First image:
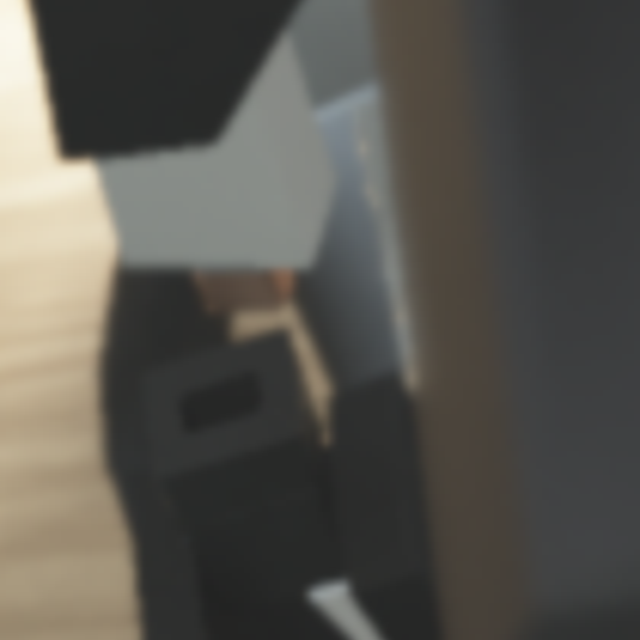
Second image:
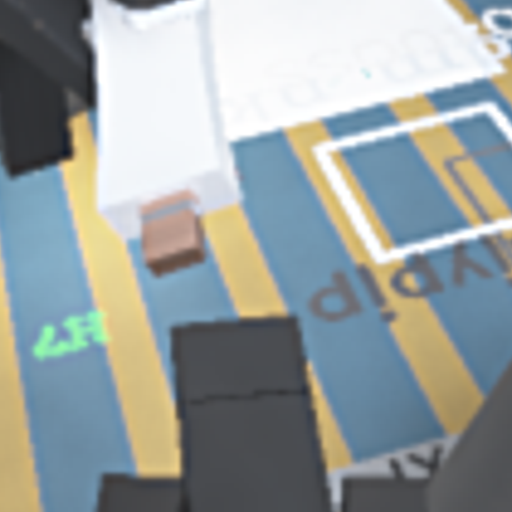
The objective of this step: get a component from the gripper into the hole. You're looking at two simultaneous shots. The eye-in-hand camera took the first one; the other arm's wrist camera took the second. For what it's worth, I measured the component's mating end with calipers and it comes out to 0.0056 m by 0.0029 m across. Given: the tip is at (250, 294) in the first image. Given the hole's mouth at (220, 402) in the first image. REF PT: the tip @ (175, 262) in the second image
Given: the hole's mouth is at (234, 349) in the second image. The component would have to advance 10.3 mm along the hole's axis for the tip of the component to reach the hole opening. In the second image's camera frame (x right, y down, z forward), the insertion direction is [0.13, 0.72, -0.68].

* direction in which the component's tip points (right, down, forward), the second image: [0.13, 0.77, -0.62]
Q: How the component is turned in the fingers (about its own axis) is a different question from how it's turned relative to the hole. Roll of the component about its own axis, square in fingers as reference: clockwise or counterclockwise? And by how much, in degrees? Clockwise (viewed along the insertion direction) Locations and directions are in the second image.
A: clockwise, 22°
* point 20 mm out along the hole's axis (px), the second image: (212, 187)
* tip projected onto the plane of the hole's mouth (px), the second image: (184, 350)
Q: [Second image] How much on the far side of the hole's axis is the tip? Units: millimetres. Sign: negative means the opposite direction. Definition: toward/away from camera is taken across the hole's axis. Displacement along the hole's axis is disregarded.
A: -1
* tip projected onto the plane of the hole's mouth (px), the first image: (280, 377)
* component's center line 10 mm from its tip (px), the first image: (216, 187)
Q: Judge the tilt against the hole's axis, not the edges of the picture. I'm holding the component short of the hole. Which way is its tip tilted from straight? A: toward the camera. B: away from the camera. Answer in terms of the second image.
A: B
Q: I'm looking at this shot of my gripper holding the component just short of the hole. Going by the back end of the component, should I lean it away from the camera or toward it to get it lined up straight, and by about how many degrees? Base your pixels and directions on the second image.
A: Away from the camera, 5°
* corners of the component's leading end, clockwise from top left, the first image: (217, 272), (297, 274), (284, 316), (205, 314)
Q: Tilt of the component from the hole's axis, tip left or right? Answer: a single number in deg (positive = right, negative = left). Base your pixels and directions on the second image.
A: 0
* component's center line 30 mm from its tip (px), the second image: (154, 38)
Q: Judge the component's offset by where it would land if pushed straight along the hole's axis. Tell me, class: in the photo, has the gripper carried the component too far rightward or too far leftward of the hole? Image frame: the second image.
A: It has carried it too far leftward.
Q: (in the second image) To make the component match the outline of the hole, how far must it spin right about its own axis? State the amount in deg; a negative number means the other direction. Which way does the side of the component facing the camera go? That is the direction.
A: 22
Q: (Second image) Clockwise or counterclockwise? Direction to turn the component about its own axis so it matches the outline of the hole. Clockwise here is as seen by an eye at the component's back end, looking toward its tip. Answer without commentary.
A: counterclockwise
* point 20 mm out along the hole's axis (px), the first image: (151, 235)
